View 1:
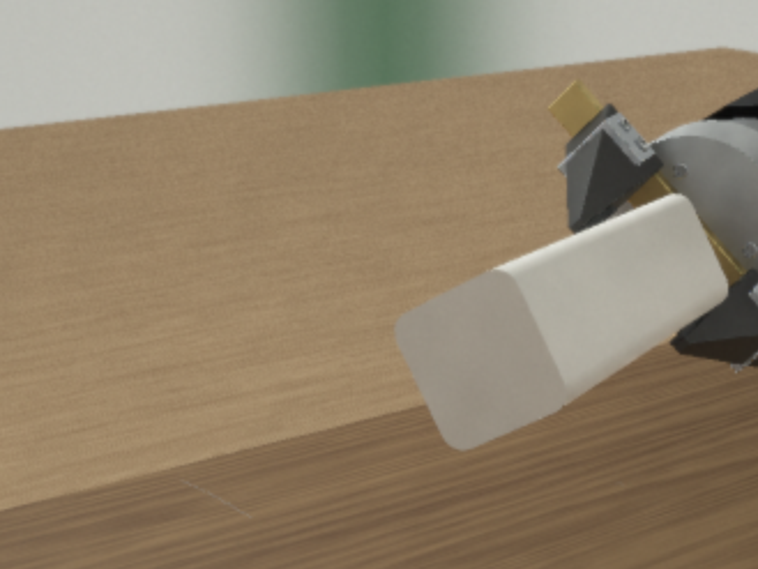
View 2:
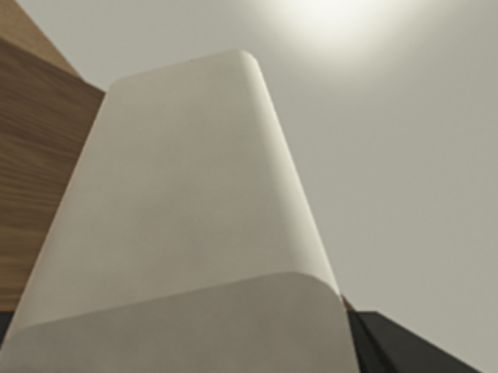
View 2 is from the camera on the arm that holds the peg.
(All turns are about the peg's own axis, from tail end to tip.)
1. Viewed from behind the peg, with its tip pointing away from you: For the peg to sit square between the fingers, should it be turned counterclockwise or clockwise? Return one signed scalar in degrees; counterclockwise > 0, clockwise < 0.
-15
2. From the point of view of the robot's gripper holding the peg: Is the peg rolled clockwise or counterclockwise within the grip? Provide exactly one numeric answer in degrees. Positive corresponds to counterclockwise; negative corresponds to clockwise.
15
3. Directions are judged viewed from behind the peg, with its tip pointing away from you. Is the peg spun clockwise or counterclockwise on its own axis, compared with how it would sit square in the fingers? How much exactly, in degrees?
15 degrees counterclockwise
